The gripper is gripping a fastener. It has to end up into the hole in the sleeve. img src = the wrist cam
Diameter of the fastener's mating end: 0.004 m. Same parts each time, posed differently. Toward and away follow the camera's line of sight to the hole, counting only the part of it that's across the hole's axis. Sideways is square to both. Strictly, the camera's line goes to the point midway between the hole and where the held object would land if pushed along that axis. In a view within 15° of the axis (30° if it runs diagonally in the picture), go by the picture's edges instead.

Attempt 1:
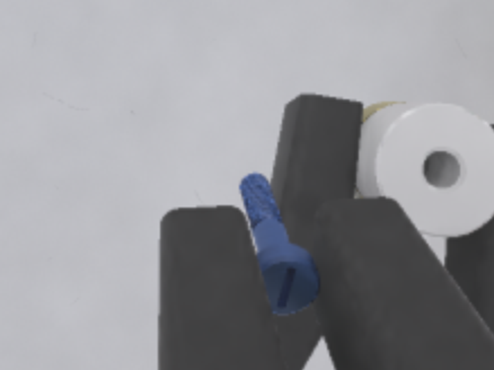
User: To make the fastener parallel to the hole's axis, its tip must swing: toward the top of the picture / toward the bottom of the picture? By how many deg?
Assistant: 25° down

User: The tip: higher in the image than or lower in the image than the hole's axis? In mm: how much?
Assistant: 1.5 mm lower
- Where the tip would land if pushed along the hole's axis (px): (248,181)

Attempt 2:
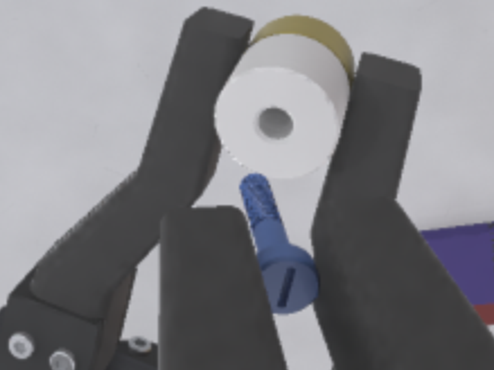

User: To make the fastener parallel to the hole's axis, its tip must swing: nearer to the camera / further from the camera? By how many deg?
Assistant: 7° nearer

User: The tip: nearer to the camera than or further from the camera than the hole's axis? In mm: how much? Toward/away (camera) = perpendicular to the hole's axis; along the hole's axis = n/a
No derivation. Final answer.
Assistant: 1.3 mm further
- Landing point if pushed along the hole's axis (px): (275,133)

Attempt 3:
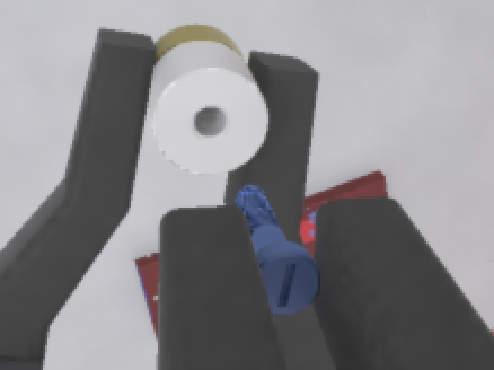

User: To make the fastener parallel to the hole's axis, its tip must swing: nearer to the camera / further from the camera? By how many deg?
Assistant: 3° nearer

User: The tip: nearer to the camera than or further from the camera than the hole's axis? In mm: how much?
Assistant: 1.5 mm further
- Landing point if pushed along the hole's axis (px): (225,127)

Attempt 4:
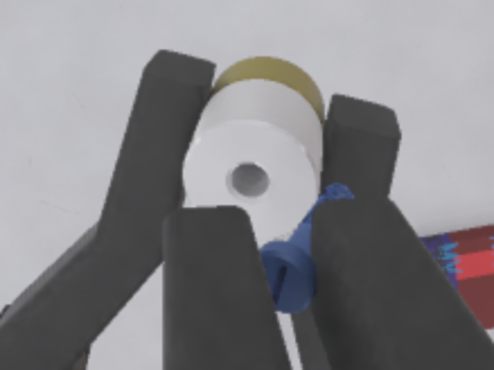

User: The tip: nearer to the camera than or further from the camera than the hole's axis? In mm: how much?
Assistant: 1.2 mm nearer
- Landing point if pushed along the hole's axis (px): (339,190)

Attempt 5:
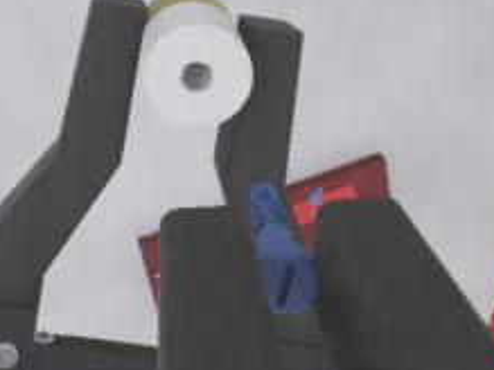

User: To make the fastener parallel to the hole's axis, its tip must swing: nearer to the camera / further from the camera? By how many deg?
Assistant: 3° nearer

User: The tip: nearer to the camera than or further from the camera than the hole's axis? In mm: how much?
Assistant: 6.3 mm further
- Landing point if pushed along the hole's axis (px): (231,104)

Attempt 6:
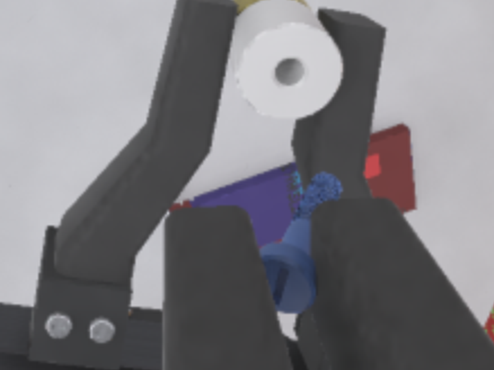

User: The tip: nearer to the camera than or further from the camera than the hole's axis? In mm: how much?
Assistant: 2.9 mm nearer
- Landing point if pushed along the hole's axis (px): (270,65)

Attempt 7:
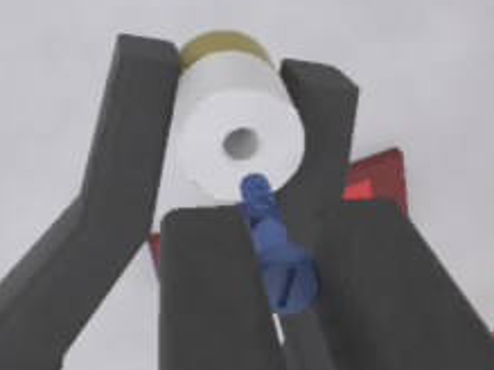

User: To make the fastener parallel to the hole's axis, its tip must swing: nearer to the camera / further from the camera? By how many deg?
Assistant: 0°

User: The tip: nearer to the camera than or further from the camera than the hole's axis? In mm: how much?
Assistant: 0.0 mm
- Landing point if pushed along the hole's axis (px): (241,146)

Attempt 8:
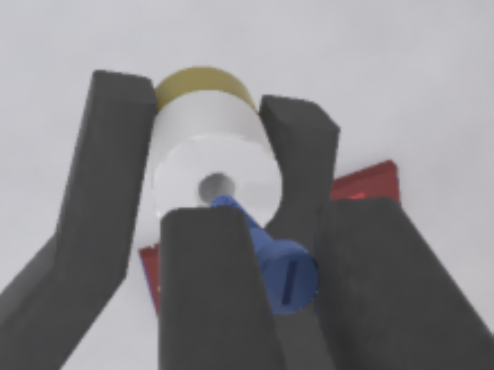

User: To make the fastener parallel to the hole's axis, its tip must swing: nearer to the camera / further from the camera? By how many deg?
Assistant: 7° nearer

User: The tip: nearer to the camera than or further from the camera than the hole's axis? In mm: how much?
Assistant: 1.3 mm nearer
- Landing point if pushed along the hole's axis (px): (217,184)
